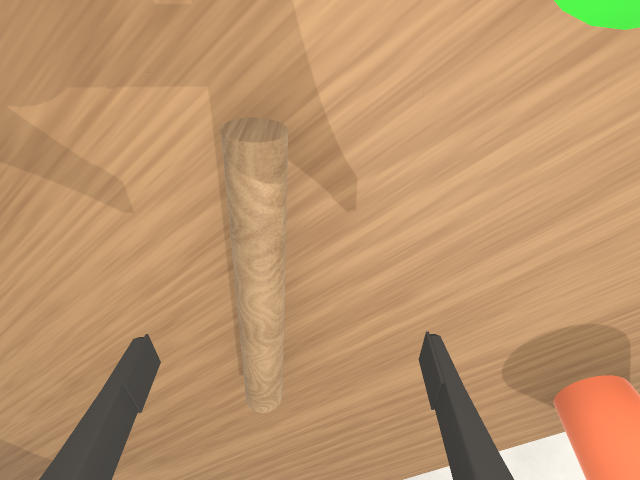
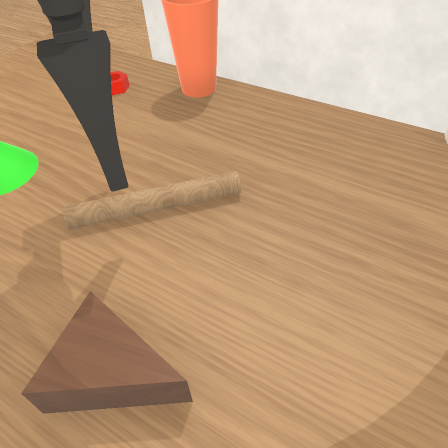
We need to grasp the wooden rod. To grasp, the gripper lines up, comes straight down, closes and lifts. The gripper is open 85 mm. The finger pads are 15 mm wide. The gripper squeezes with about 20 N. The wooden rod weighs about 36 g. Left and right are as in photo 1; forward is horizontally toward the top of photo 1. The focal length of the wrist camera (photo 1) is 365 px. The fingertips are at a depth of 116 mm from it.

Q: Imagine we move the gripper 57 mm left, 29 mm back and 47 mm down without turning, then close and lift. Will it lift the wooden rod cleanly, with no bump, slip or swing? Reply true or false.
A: false
